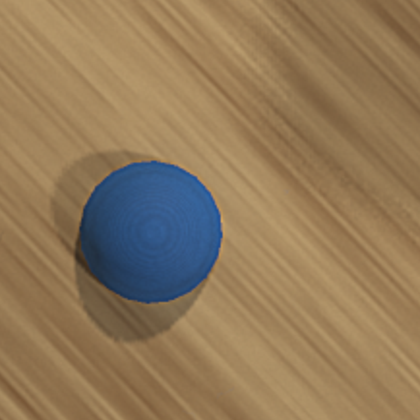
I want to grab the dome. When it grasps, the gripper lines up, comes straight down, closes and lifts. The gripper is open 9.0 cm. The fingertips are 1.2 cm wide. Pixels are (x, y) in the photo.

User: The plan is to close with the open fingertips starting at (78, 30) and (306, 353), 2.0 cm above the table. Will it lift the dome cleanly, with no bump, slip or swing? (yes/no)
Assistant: no
